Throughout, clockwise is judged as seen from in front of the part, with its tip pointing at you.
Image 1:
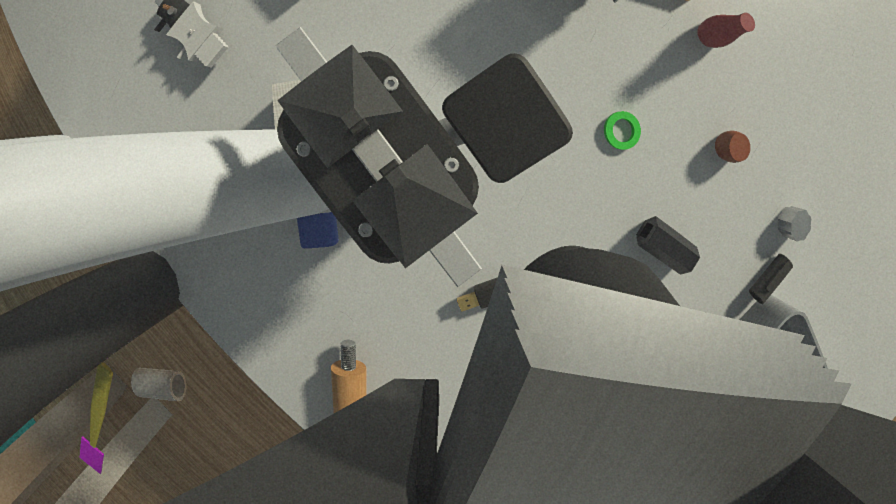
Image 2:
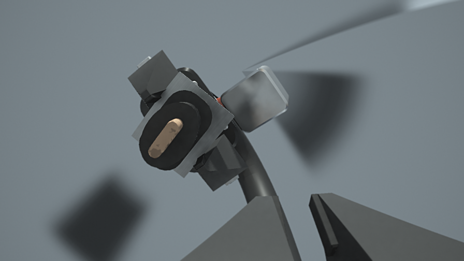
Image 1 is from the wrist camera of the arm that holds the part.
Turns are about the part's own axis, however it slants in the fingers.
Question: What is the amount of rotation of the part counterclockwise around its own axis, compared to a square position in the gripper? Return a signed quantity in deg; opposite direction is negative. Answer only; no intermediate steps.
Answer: 14
